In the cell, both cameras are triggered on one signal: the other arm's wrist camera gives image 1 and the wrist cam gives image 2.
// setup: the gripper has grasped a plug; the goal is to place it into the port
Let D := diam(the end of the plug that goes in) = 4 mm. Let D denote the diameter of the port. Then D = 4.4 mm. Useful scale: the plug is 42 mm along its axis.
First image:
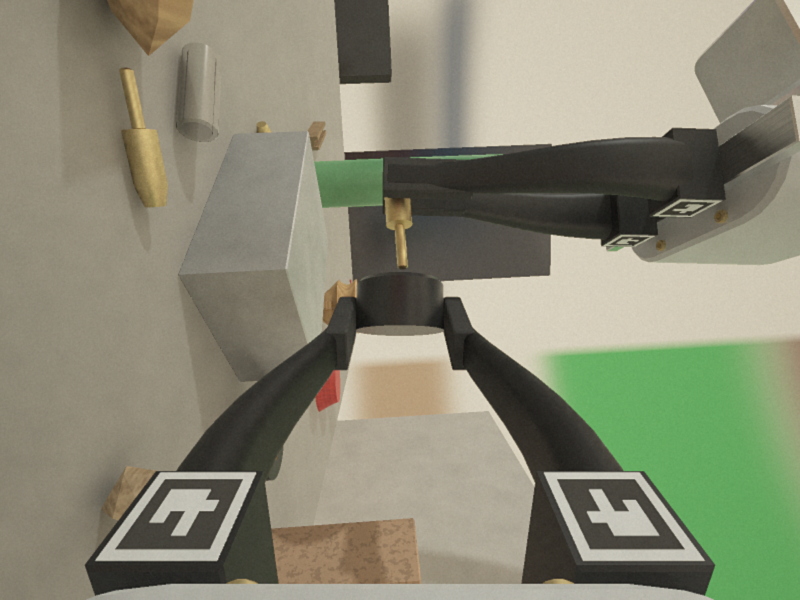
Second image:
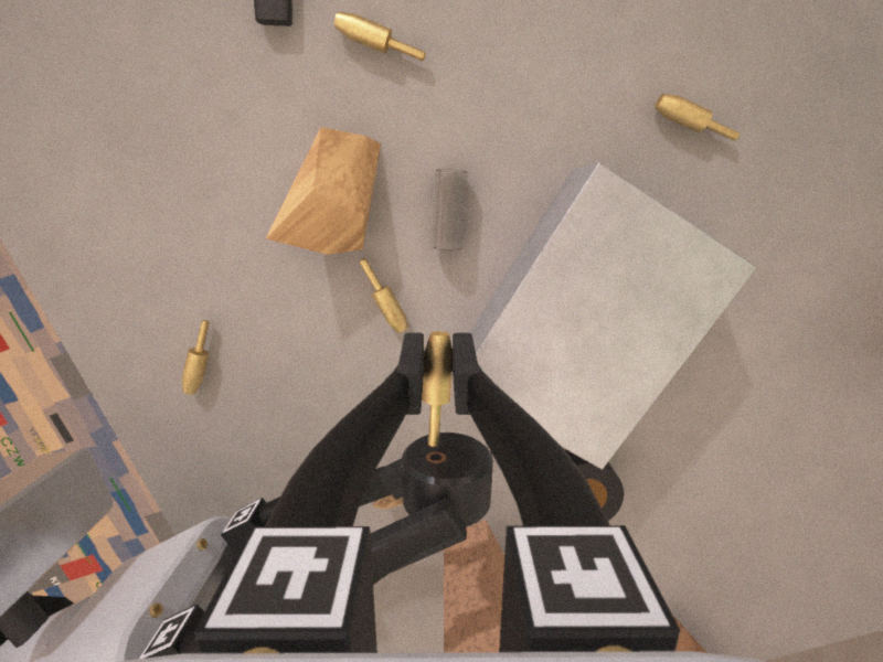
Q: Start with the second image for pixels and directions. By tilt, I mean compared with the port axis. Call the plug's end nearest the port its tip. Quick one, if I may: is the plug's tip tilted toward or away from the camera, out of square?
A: Toward
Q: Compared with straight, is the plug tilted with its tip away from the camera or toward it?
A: It's tilted with its tip toward the camera.
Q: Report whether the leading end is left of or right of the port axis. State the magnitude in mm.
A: 1 mm left
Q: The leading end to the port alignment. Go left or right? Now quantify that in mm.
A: 1 mm right
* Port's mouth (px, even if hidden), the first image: (407, 279)
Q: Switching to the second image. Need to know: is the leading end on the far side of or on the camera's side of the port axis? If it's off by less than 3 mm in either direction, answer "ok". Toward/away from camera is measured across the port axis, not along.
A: ok
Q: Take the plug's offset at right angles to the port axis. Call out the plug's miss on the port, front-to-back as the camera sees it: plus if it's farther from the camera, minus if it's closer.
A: +2 mm
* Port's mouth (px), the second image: (435, 457)
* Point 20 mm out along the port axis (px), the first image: (406, 230)
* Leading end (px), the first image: (402, 268)
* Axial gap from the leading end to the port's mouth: 4 mm
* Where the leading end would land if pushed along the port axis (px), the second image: (433, 454)
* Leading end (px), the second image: (433, 445)
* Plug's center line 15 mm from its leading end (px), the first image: (399, 232)
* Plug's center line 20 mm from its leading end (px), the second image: (436, 394)
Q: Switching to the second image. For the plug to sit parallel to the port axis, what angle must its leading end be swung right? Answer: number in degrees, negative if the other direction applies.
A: 3
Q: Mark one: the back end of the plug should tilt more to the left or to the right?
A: left
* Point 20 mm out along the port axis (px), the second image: (436, 408)
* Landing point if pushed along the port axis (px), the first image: (402, 278)
